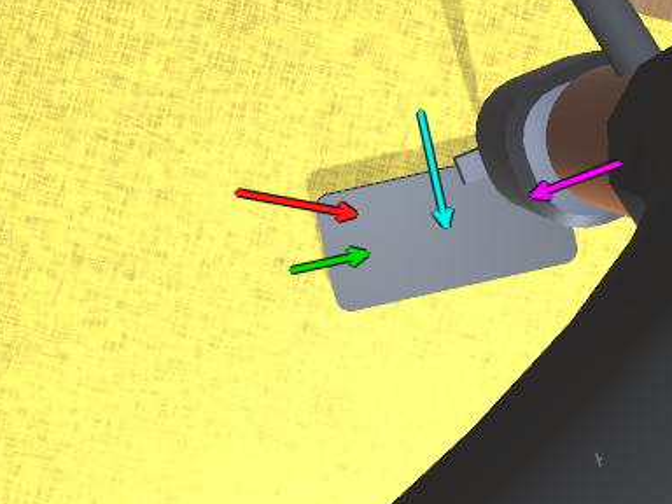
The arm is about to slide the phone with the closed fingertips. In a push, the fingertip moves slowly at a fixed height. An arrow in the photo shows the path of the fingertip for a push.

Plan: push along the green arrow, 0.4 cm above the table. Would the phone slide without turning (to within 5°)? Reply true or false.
true
